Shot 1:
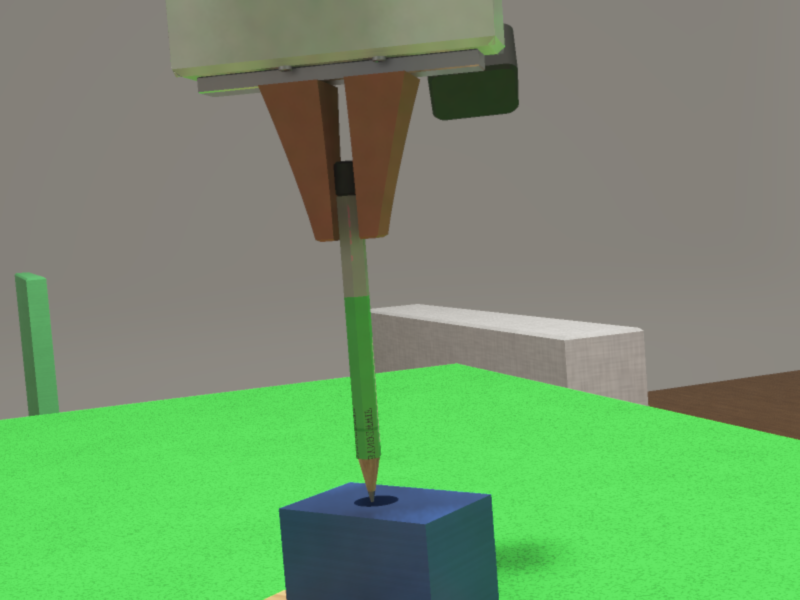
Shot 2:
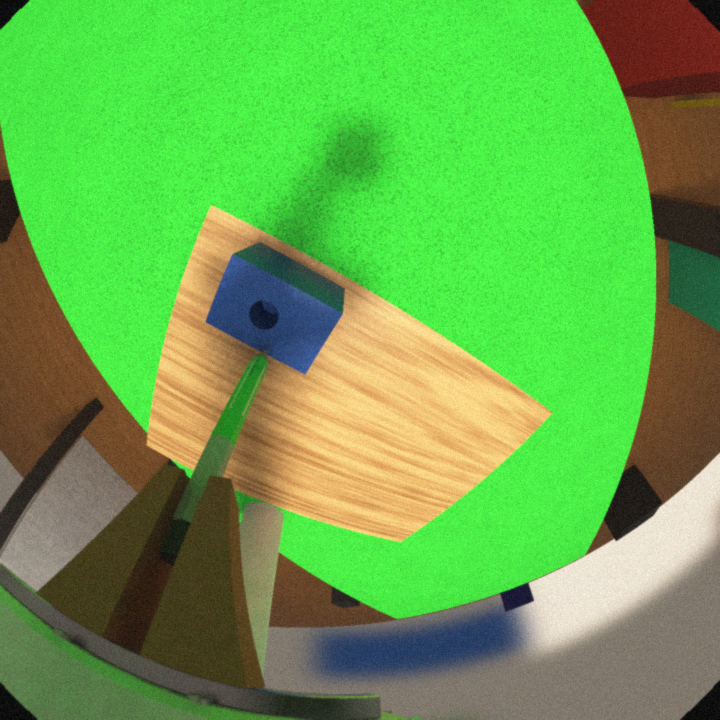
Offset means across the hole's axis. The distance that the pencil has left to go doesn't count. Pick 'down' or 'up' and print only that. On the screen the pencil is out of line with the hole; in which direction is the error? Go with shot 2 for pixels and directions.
down
